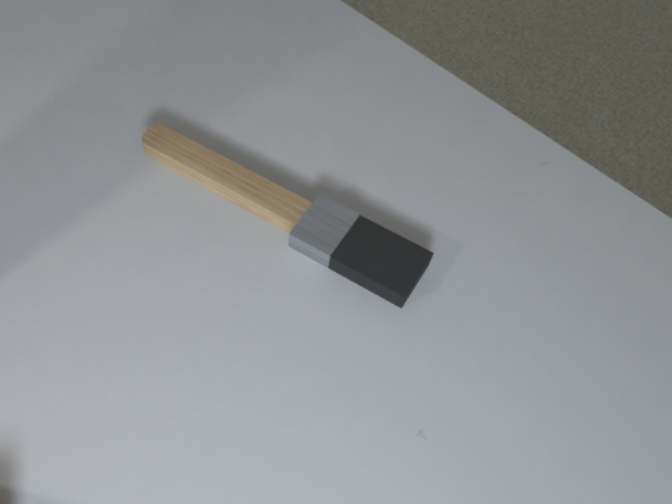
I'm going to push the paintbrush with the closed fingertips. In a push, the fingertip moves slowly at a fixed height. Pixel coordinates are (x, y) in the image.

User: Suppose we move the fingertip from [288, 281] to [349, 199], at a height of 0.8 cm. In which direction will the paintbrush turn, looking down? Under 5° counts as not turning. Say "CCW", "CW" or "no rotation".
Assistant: CCW
